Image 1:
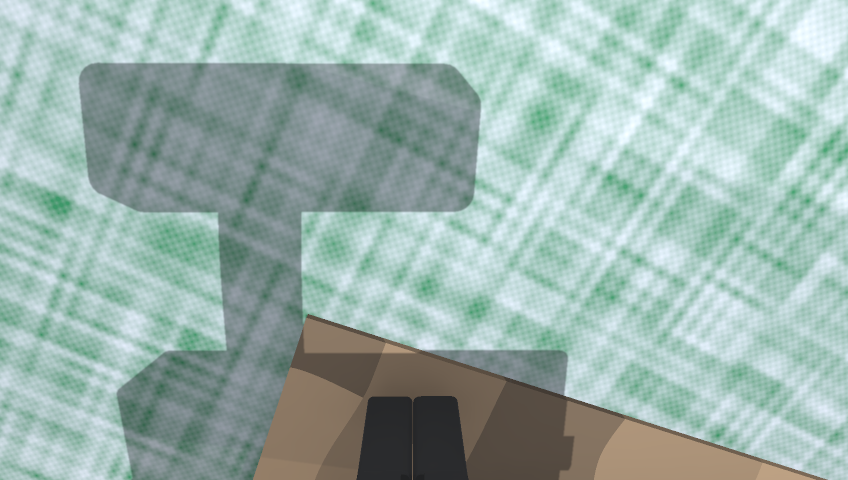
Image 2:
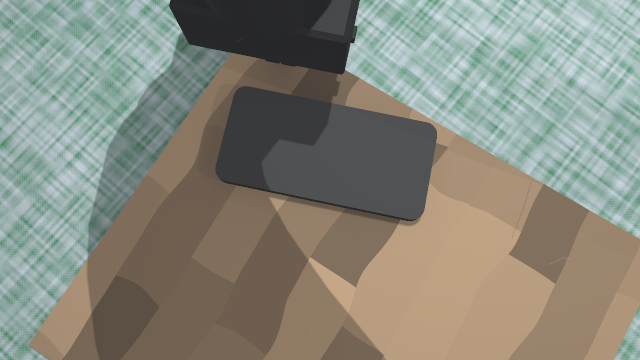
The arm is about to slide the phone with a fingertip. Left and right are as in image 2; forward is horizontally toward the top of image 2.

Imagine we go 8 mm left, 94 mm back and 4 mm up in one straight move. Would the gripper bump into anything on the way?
Yes
